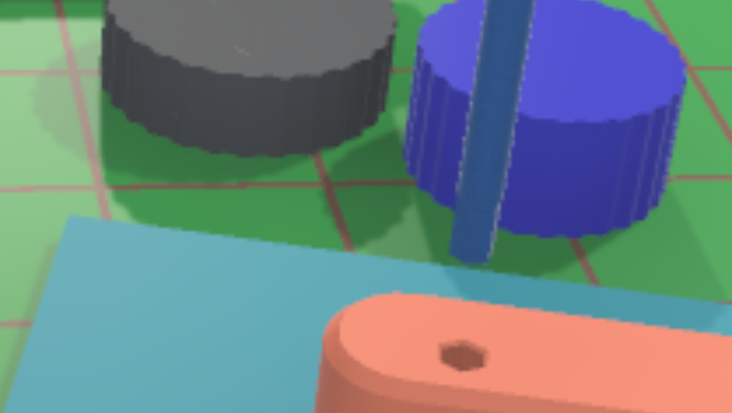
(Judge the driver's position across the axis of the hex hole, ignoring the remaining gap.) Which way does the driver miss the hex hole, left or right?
left
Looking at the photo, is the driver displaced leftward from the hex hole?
Yes
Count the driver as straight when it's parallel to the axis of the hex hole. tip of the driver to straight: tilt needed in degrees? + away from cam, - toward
-3.7°
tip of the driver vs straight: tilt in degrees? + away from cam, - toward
+3.7°
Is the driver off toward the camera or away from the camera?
away from the camera
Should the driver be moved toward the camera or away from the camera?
toward the camera
